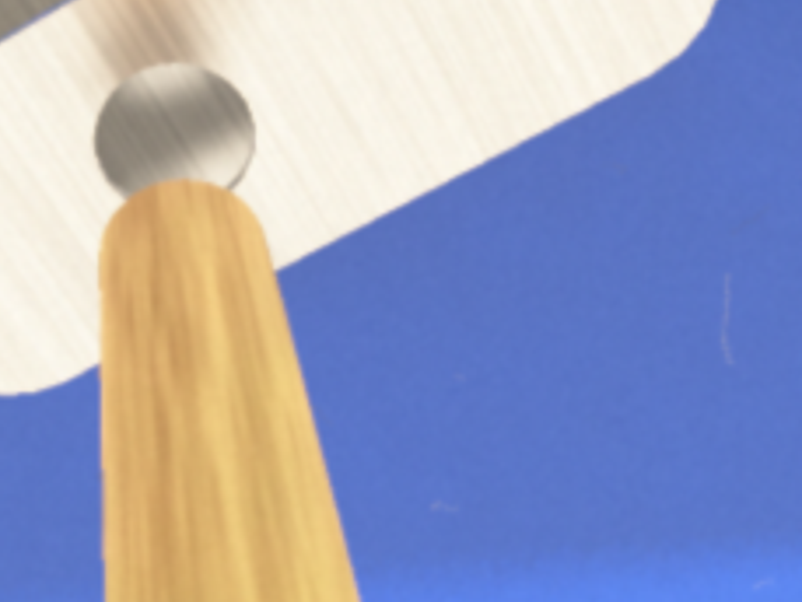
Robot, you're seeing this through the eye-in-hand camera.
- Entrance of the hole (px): (174, 140)
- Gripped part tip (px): (182, 256)
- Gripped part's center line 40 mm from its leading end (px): (226, 578)
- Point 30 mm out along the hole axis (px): (197, 286)
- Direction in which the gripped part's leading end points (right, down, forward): [0.00, -0.41, 0.91]
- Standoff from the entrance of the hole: 24.6 mm
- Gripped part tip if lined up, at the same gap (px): (192, 255)
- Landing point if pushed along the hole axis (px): (166, 141)
